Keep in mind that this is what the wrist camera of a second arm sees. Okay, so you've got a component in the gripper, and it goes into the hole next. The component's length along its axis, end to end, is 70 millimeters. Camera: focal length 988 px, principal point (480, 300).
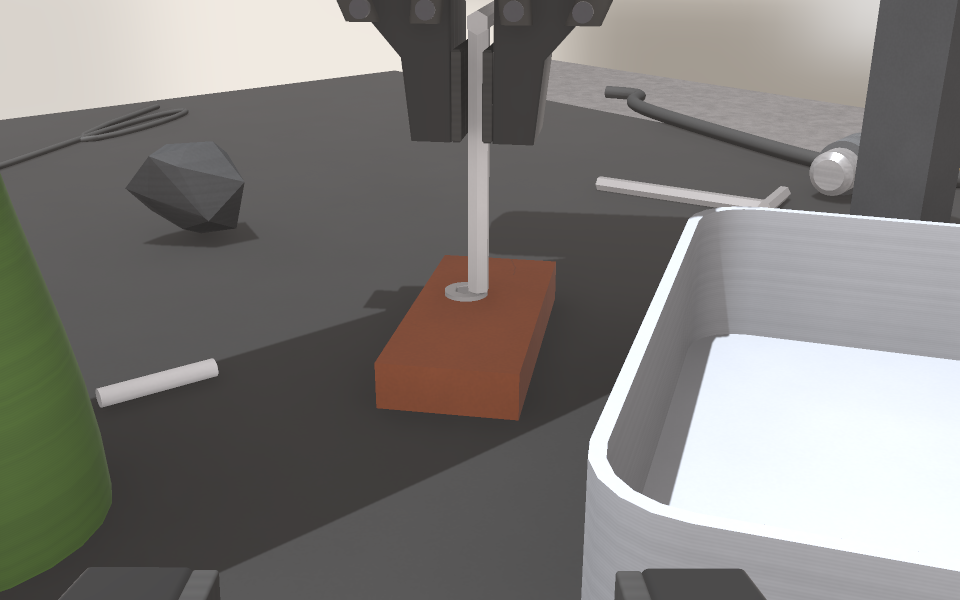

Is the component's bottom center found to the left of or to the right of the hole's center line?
Right

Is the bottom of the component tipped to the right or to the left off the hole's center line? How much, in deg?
0°

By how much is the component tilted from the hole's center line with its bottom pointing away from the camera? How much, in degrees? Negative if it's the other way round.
0

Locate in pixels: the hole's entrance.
(466, 289)

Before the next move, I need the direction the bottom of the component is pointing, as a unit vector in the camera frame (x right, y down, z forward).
[0.00, 0.93, 0.37]

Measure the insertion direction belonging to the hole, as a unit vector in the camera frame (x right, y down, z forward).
[0.00, 0.93, 0.37]

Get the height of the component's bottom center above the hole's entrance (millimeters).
0.2 mm

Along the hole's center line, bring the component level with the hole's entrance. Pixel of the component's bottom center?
(478, 291)
